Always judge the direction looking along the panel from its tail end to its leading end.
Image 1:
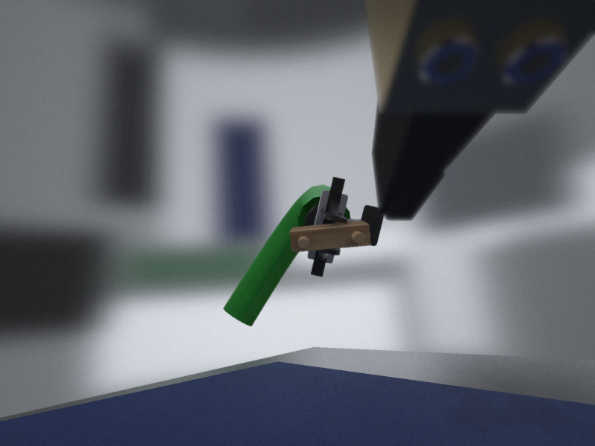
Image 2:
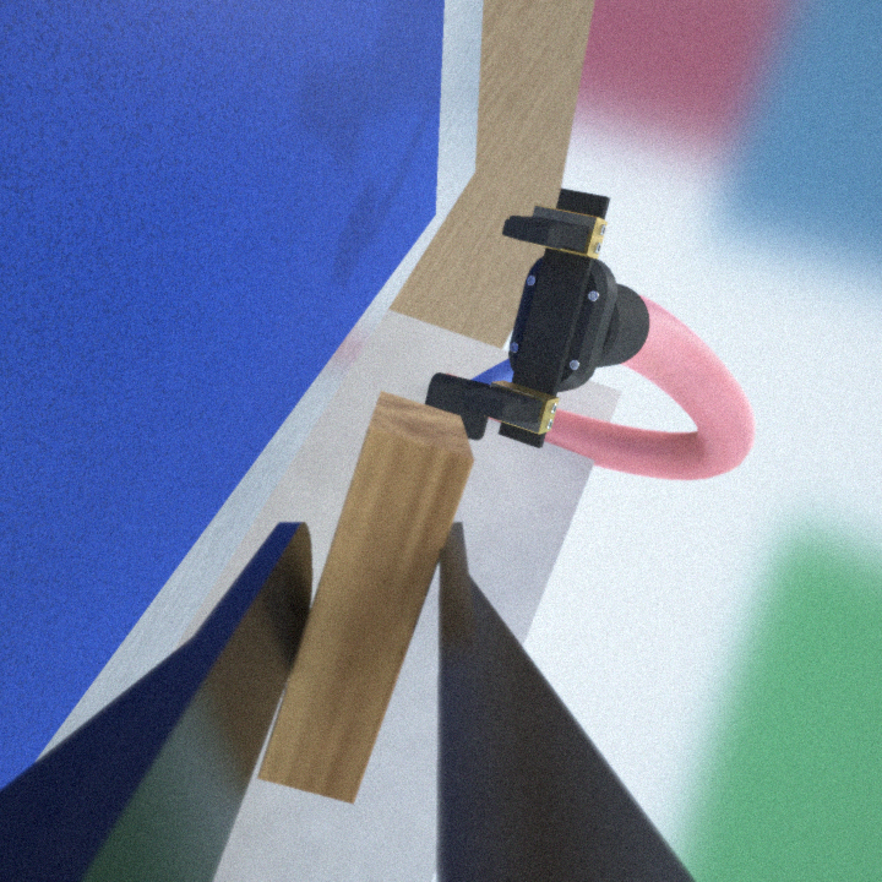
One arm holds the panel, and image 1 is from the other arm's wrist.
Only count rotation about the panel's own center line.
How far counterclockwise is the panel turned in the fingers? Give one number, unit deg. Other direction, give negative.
-18
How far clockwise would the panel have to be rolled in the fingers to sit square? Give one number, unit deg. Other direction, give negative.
-18
